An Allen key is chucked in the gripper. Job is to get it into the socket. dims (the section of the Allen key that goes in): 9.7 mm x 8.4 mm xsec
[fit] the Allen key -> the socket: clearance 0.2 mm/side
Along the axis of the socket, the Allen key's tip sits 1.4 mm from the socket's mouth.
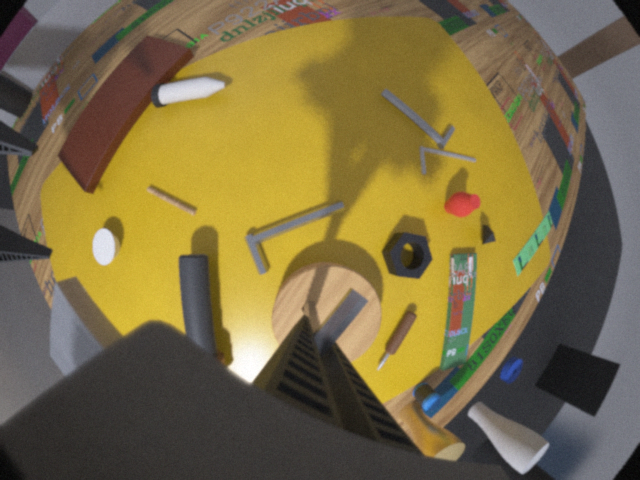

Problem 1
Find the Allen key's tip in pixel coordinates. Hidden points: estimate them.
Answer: (310, 306)
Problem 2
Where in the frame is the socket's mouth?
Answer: (308, 308)
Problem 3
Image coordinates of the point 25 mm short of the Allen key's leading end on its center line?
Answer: (311, 314)
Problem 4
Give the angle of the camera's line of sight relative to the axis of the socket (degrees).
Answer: 17
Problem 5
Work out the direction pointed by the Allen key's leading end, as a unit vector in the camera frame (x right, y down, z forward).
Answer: [-0.06, 0.06, 1.00]
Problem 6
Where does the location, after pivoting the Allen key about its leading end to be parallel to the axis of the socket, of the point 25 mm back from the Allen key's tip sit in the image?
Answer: (313, 316)
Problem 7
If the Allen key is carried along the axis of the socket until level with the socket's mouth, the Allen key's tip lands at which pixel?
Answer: (310, 305)
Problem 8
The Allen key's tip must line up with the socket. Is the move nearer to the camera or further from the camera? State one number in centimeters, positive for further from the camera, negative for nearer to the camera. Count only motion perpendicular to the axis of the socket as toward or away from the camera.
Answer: 0.2
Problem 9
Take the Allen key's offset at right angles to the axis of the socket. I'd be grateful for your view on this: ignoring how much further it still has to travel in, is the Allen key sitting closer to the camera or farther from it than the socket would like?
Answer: closer
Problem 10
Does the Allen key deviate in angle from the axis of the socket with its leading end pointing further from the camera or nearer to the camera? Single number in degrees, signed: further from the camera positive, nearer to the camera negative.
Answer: 4
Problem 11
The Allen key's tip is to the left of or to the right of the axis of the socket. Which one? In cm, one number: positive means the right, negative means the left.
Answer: 0.2
